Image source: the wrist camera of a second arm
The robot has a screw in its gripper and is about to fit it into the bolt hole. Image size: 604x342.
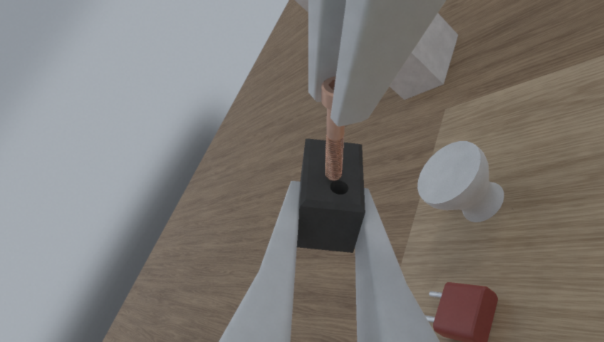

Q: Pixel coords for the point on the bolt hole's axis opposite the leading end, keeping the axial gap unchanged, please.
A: (340, 183)

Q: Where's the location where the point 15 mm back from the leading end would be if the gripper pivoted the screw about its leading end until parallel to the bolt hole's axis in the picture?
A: (340, 137)

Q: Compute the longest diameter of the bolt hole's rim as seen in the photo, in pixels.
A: 19 px

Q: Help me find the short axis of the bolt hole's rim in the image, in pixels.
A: 14 px

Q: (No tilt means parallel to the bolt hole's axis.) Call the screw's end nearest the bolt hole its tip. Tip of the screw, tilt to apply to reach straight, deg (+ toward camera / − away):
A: 5°

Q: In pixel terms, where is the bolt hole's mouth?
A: (339, 187)

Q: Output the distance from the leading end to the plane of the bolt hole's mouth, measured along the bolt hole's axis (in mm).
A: 1.7 mm

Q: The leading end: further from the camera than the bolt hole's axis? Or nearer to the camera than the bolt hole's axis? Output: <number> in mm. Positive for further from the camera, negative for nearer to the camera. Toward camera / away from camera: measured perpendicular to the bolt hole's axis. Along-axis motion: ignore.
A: 3.1

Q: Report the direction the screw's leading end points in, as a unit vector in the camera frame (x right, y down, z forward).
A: [0.03, 0.64, 0.76]

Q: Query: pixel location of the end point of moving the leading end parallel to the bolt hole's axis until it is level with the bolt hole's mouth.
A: (332, 178)

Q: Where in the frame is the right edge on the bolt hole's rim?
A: (348, 189)

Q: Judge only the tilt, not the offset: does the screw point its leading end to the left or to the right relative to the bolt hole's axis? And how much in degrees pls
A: right, 6°

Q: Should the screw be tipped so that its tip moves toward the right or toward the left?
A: Its tip should move toward the left.

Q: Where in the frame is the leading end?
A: (333, 174)

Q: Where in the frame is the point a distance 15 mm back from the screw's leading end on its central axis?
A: (335, 139)

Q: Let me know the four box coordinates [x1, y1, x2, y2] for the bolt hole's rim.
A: [330, 180, 348, 194]
